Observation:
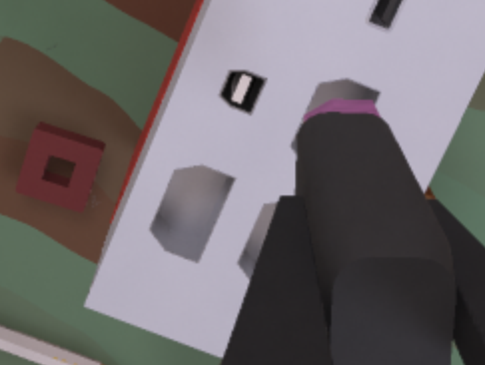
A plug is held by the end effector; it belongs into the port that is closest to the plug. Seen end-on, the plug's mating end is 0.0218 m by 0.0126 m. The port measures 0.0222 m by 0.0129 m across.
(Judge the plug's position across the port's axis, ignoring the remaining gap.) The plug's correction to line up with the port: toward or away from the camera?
Away
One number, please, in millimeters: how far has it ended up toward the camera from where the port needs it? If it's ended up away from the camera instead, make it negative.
+5 mm
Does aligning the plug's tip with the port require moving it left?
No
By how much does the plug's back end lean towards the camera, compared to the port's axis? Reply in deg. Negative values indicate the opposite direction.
-0.5
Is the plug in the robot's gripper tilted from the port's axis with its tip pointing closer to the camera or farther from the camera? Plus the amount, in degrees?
Closer, 0.5 degrees
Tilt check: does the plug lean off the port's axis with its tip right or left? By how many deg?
0.0 degrees
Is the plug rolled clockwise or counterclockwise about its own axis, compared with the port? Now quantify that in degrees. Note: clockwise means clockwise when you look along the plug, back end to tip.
Counterclockwise, 21.4 degrees
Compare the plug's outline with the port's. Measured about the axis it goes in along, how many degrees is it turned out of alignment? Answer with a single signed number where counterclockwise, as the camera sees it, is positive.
+21.4 degrees
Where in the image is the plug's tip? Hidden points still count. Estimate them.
(335, 153)
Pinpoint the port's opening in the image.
(332, 126)
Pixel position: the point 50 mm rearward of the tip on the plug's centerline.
(391, 338)
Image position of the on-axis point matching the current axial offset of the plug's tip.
(347, 173)
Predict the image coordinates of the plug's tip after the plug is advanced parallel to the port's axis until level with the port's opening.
(321, 108)
